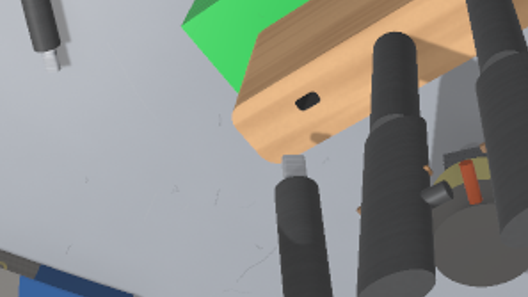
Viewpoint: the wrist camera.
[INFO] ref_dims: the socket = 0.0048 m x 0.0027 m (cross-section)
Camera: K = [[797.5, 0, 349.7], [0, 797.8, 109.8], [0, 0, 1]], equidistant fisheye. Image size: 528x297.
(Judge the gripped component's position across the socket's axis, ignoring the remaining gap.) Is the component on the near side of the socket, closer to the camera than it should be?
No

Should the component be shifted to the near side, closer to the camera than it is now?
Yes

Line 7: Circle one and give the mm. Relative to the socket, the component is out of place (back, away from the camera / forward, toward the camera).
Back, away from the camera, 7 mm

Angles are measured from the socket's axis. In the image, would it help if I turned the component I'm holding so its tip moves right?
Yes

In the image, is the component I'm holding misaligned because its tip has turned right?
No

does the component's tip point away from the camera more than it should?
no

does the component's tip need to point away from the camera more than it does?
yes

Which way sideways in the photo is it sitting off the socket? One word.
left

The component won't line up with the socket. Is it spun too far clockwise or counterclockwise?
It's spun 43° too far clockwise.

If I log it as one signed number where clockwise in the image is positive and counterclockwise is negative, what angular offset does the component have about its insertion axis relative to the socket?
43°

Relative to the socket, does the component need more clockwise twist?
No.
